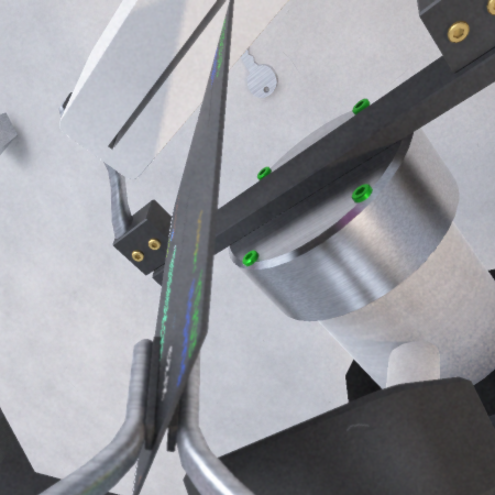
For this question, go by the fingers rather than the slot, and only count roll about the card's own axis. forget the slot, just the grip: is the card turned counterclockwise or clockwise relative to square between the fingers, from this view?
clockwise
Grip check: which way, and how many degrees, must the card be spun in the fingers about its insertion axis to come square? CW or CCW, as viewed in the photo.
CCW 9.4°
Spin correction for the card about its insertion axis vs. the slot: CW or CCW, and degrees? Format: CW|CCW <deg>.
CW 25.5
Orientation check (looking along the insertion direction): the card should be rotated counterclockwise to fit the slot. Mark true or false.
False
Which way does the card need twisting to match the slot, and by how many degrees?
Clockwise, 25.5°
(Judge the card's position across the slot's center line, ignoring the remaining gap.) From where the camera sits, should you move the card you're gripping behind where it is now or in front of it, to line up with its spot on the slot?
In front
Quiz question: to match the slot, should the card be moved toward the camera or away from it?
Toward it
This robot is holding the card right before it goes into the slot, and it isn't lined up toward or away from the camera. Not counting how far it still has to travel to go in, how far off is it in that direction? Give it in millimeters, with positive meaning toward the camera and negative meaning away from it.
-5.0 mm
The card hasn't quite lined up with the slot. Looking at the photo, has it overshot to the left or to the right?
It has overshot to the right.
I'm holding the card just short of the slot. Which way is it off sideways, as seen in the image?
Right.
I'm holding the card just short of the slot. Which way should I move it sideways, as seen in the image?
Left.
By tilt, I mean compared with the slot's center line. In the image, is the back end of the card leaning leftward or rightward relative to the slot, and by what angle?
Rightward, 2.9°
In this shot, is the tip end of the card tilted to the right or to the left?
It's tilted to the left.
